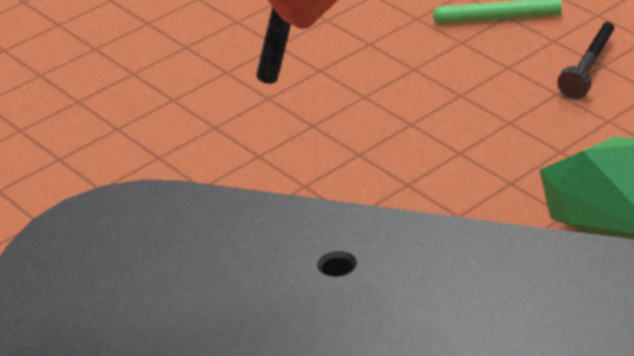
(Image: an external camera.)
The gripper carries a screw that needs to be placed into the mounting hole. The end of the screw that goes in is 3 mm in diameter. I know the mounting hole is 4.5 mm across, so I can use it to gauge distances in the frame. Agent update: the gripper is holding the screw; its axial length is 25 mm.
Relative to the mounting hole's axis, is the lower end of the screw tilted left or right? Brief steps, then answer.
Lower end at (266,77)
10 mm back along its center line: (282,13)
If it were straight, that would be at (259,11)
The difference has a component of 22.4 px right
At about 8.02 px/mm, that's 22.4 / 8.02 = 2.8 mm
Its top leans asin(2.8 / 10) = 16° that way, so its lower end points left
Final answer: Left

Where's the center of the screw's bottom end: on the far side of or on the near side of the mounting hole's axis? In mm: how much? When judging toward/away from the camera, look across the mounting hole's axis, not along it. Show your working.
Lower end at (266,77), mounting hole at (337,263)
Gap along the axis ≈ 36.9 mm
Pushed straight in, it lands at (290,294)
Its miss has a component of 25.4 px to the near side
Scale that way ≈ 4.59 px/mm
Offset = 25.4 / 4.59 = 5.5 mm
Final answer: 5.5 mm to the near side

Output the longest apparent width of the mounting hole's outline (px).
31

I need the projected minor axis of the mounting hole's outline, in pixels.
20

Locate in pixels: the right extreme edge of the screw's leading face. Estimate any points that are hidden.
(278,79)

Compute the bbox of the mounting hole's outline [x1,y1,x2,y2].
[321, 253, 352, 274]

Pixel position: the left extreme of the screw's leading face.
(255,76)

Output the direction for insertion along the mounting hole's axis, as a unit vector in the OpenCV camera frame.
[0.03, 0.82, 0.58]

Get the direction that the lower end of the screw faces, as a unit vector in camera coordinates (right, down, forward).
[-0.25, 0.79, 0.56]
